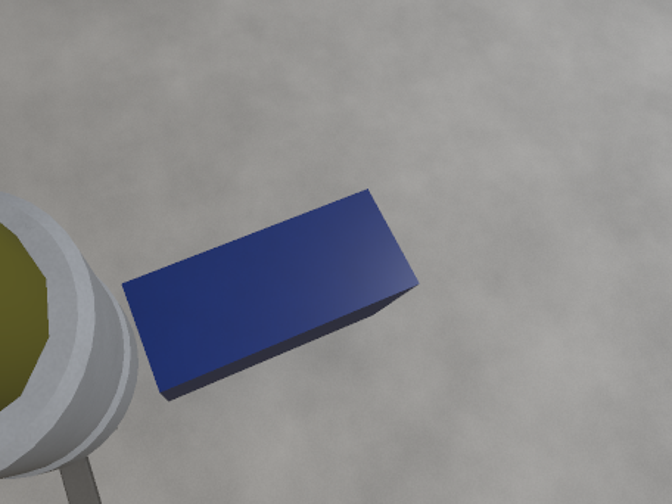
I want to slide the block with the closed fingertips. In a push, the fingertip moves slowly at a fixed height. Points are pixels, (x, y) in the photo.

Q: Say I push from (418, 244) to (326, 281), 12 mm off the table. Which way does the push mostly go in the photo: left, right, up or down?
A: left

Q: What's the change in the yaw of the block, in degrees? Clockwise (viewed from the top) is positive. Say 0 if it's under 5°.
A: 0
